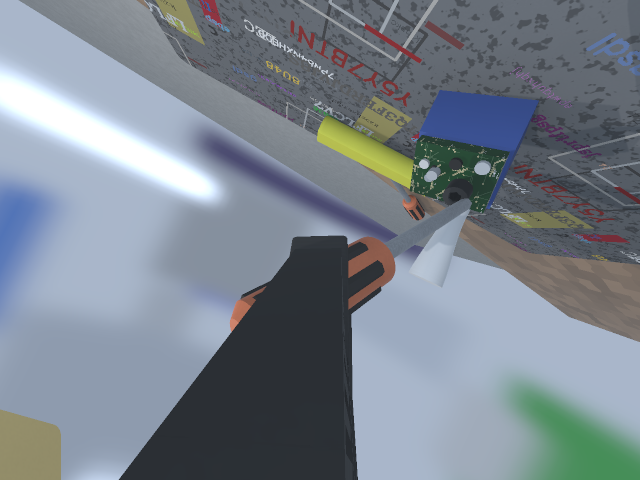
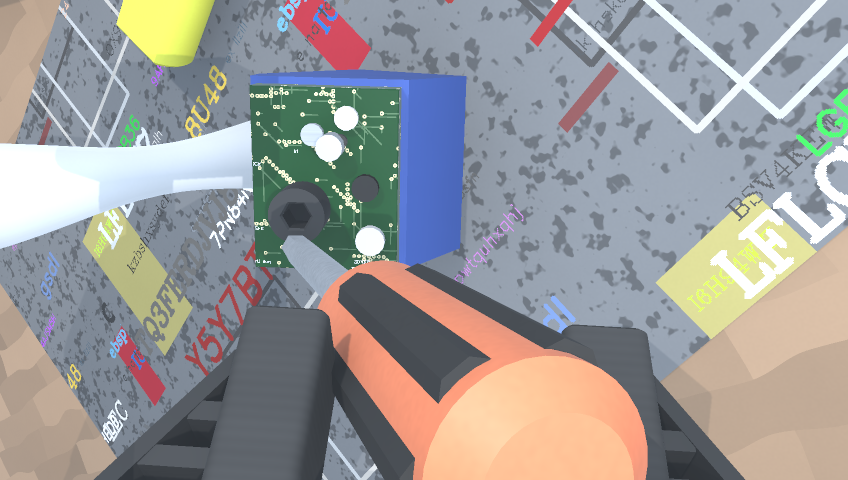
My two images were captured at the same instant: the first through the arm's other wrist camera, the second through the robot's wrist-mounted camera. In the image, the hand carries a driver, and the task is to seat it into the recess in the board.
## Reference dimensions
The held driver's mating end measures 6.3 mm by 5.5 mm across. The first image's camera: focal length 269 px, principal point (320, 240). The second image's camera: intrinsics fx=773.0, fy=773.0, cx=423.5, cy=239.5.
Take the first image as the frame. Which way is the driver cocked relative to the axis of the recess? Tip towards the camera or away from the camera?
Away

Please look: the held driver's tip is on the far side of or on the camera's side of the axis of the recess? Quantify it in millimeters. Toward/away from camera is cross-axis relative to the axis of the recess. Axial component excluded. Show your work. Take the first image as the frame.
The first image: tip at (466, 203), recess at (454, 197)
The second image: tip at (295, 247), recess at (296, 216)
Let g be the gap along the axis, d the offset away from the first image's camera, and s the offset to the right in the first image
s ≈ 6.4 mm
In the first image it looks 0.3 mm out along the axis: 0.63 g + 0.78 d - 0.02 s = 0.3
In the second image it looks 4.4 mm across the axis (right is positive): -0.86 d + 0.5 s = 4.4
Solving: g = 2.4 mm, d = -1.4 mm
Answer: 1.4 mm to the camera's side

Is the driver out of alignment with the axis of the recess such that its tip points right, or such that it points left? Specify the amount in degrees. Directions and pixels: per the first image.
12° right

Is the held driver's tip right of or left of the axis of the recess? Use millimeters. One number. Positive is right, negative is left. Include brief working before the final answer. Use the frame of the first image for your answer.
Tip at (466, 203), recess at (454, 197)
Gap along the axis ≈ 2.4 mm
Pushed straight in, it lands at (467, 200)
Its miss has a component of 12.8 px right
Scale that way ≈ 2.01 px/mm
Offset = 12.8 / 2.01 = 6.4 mm
Answer: 6.4
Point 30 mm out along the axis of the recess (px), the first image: (432, 232)
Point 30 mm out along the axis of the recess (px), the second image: (263, 253)
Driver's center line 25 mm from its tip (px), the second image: (312, 263)
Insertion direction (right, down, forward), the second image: [0.05, -0.26, 0.96]
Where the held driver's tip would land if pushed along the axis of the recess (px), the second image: (297, 244)
